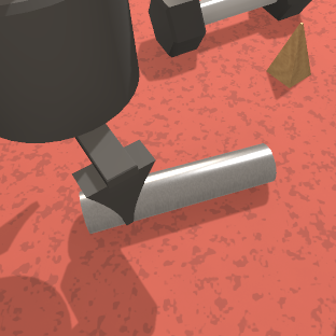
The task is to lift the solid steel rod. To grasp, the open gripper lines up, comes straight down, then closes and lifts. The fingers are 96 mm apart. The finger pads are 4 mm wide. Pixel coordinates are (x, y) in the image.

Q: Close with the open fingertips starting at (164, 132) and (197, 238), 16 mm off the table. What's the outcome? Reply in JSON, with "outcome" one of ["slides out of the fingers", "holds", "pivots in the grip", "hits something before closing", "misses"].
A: {"outcome": "holds"}
